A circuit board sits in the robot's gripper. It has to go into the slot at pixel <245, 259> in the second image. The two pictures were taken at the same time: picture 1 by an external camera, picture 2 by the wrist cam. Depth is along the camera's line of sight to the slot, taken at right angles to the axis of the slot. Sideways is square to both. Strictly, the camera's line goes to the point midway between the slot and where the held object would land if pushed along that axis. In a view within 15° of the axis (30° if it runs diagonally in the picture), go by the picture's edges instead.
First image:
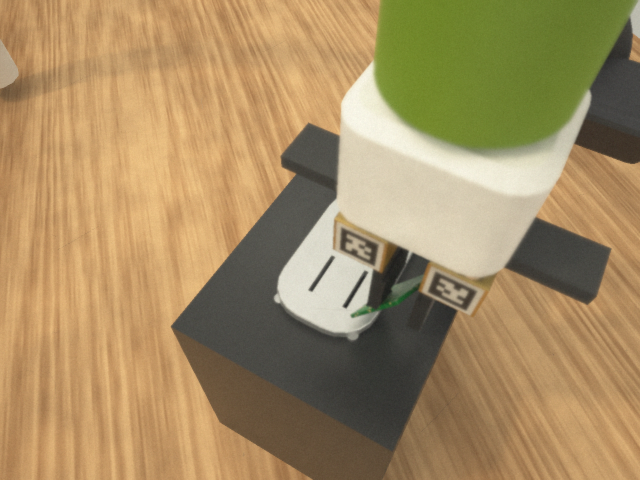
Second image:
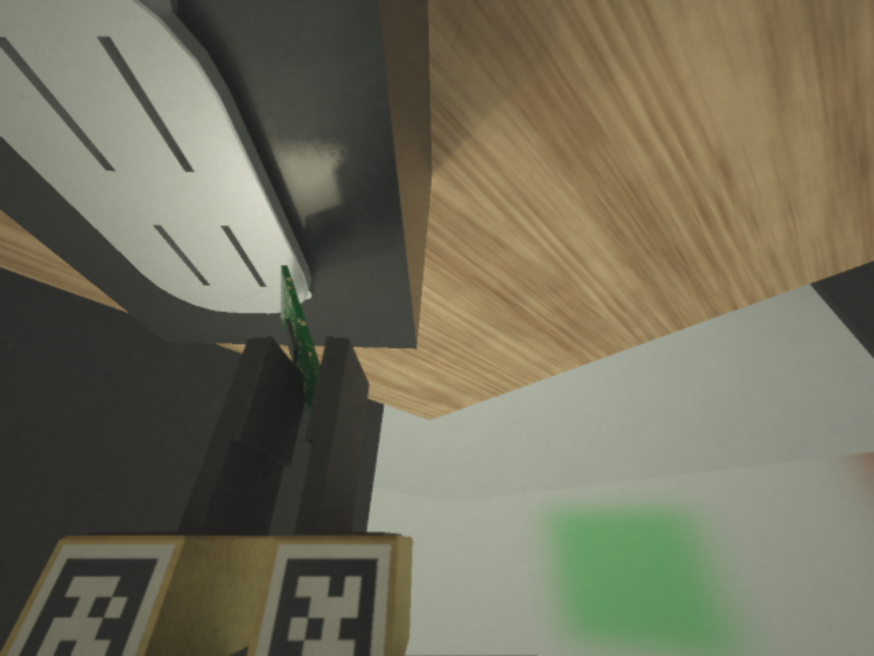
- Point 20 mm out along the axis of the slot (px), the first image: [358, 262]
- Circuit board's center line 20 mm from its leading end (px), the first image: [391, 295]
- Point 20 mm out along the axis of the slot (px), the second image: [212, 319]
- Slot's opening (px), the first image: [355, 289]
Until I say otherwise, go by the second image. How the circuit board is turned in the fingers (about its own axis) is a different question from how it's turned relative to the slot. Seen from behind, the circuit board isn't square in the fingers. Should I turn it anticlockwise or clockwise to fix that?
anticlockwise
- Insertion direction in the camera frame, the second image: [0.04, -0.81, 0.58]
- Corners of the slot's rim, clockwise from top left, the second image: [219, 225], [228, 225], [267, 287], [260, 286]
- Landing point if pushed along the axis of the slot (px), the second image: [289, 277]
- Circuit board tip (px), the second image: [283, 292]
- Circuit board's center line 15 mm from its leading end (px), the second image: [297, 337]
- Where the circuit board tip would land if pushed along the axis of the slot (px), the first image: [368, 309]
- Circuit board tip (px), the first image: [369, 303]
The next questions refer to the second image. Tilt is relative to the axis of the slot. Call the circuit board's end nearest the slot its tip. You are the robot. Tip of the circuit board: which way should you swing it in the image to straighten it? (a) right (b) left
a
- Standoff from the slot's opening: 5.5 mm
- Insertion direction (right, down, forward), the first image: [0.00, 0.60, 0.80]
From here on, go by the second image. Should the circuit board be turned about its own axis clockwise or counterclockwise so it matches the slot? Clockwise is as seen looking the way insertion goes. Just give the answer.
Counterclockwise
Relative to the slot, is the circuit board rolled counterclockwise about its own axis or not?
No
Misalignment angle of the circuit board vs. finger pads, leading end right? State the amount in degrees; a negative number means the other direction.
-25
